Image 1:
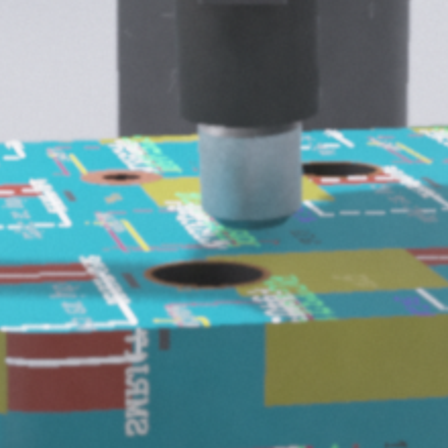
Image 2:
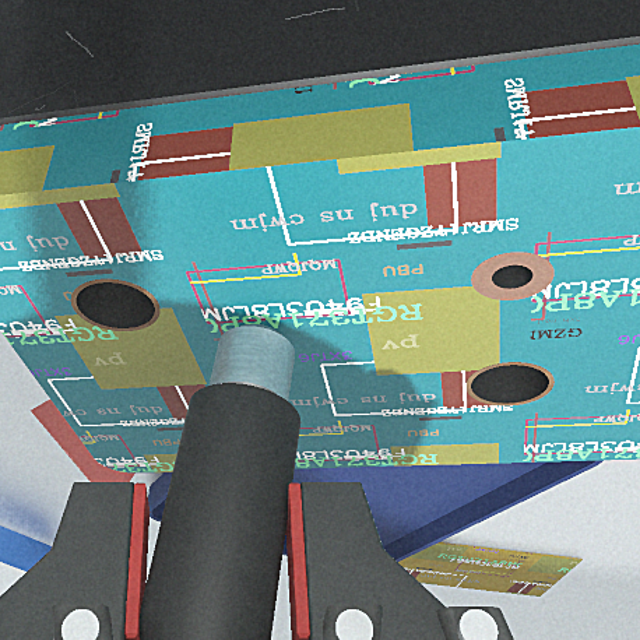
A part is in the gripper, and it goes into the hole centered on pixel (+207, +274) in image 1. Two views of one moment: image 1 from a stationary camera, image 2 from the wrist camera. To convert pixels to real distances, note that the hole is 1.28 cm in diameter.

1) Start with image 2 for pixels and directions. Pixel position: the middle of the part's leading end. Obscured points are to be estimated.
(258, 340)
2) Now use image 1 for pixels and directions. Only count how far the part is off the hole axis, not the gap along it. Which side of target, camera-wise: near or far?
Far.
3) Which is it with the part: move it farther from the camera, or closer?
Move it closer to the camera, 23.3 mm.
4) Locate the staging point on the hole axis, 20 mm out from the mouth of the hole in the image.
(207, 98)
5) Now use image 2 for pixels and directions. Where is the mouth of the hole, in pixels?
(115, 306)
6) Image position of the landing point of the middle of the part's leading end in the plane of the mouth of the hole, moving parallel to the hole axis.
(258, 331)
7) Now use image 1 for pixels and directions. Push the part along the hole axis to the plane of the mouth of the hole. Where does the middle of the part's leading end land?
(251, 231)
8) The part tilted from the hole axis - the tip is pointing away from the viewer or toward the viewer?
Away
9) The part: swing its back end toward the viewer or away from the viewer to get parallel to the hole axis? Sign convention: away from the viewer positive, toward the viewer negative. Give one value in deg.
6
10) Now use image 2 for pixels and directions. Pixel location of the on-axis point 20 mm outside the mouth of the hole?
(94, 417)
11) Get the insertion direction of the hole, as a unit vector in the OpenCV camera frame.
[0.08, -0.76, 0.65]
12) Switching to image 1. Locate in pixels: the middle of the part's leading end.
(252, 219)
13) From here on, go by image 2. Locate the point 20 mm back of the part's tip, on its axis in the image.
(237, 449)
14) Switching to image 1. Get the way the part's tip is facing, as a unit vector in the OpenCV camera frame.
[0.05, 0.95, 0.32]
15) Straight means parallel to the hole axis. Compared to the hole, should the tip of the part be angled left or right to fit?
Left.
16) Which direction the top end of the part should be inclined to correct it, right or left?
It should be inclined to the right.
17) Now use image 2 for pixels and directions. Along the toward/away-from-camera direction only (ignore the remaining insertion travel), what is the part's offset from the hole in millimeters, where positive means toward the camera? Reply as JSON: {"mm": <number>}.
{"mm": -2.5}
